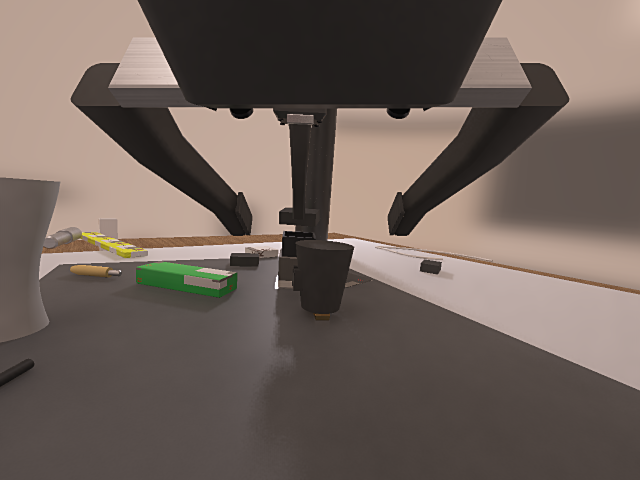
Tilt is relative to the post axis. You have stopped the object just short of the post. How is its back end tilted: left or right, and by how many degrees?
Left, 3°

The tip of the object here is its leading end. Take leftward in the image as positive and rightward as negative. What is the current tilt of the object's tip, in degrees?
-3°

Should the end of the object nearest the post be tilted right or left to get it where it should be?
left
